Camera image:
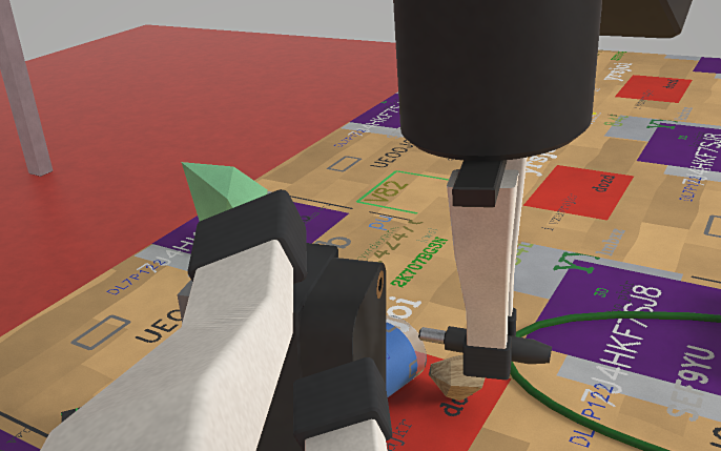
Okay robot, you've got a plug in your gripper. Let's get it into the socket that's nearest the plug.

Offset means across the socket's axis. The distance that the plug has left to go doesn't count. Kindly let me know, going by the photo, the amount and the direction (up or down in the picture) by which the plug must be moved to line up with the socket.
Up, 17 mm
